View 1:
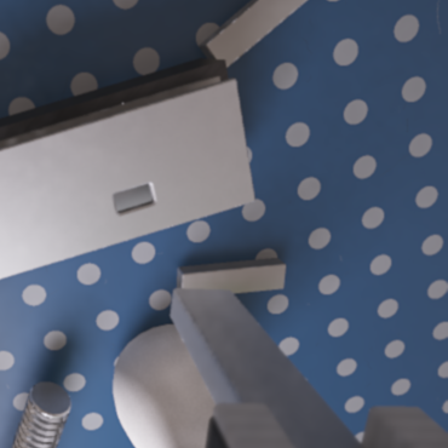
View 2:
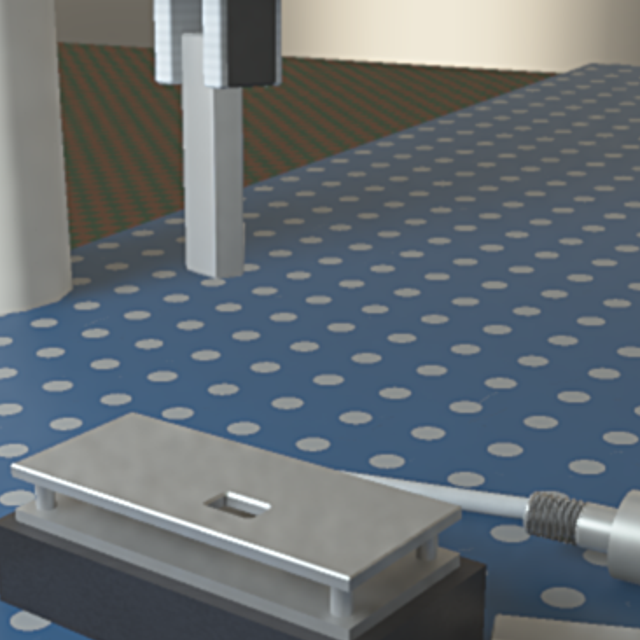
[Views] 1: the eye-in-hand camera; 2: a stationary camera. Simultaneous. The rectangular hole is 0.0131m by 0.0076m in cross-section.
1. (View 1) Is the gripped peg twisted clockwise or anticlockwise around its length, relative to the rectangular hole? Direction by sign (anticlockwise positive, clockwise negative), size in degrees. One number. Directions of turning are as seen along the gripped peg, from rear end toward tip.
-19
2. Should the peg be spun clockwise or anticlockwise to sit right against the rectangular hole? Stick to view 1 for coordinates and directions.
anticlockwise
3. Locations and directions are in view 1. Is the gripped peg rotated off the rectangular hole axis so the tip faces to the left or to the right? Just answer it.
right
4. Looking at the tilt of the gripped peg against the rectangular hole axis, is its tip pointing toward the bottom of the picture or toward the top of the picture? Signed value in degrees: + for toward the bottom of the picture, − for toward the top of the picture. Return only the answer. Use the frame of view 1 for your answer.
4
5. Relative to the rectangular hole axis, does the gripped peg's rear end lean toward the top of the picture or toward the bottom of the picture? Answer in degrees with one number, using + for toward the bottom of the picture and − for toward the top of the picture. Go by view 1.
-4
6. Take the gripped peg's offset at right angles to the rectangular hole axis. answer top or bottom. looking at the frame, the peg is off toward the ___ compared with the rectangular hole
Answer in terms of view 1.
bottom
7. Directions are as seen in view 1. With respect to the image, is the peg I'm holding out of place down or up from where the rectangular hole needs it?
down
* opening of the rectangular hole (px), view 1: (134, 199)
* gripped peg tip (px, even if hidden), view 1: (200, 303)
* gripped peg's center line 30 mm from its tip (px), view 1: (271, 409)
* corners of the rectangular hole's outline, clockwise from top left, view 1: (113, 194), (150, 183), (155, 203), (118, 214)
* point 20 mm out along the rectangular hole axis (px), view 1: (152, 222)
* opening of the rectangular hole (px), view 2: (237, 505)
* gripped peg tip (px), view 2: (215, 273)
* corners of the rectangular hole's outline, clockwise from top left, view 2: (204, 503), (225, 492), (270, 506), (249, 518)
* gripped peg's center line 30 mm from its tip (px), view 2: (212, 126)
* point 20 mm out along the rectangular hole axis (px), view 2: (234, 422)
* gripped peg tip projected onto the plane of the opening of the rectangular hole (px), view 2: (223, 509)
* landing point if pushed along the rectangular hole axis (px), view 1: (134, 210)
